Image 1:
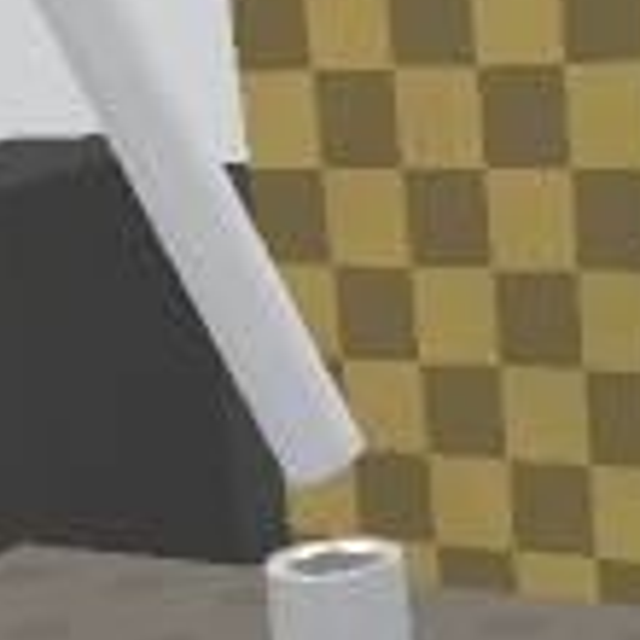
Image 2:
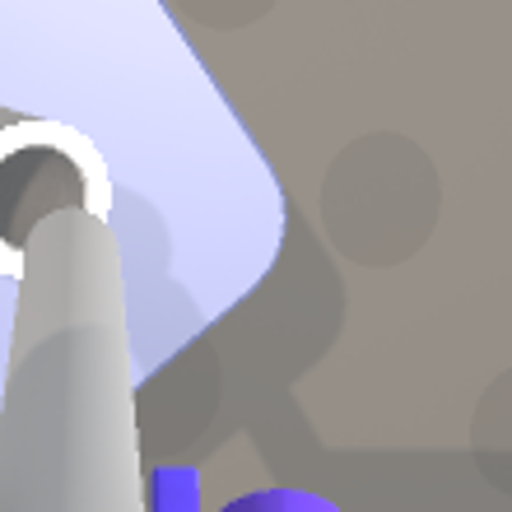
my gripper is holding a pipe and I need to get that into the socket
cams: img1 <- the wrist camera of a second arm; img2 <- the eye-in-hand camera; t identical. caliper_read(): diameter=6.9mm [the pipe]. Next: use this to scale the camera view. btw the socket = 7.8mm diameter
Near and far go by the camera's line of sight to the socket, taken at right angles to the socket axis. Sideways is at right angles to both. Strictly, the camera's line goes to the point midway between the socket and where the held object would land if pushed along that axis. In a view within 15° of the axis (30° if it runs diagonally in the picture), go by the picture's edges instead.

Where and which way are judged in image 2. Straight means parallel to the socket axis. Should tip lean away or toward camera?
toward
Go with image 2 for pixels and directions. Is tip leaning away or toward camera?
away
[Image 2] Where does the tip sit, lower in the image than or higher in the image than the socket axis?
Lower
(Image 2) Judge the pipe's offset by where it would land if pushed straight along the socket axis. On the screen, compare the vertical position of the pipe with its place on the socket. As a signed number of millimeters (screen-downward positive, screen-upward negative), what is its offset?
+2.8 mm
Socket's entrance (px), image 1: [333, 559]
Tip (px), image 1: [326, 461]
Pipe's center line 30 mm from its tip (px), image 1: [152, 127]
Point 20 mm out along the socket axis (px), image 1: [307, 321]
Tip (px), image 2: [71, 256]
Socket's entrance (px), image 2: [37, 199]
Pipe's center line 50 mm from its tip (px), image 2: [68, 388]
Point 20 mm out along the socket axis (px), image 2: [138, 239]
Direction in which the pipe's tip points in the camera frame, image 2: [-0.01, 0.06, 1.00]
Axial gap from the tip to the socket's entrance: 9.1 mm
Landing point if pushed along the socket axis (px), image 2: [28, 237]
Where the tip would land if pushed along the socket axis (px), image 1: [337, 568]
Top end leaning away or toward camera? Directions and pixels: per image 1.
toward
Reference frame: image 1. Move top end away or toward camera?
away
